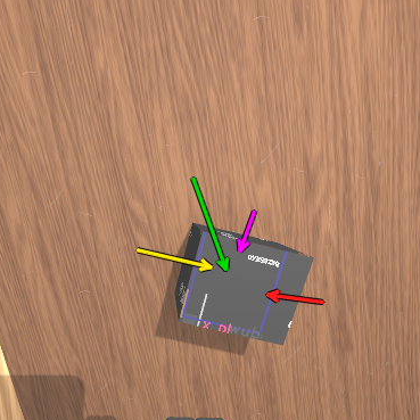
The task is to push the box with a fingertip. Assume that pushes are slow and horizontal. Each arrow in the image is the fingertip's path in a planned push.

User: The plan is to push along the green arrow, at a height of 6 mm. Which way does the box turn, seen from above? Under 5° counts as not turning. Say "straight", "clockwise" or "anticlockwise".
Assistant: anticlockwise
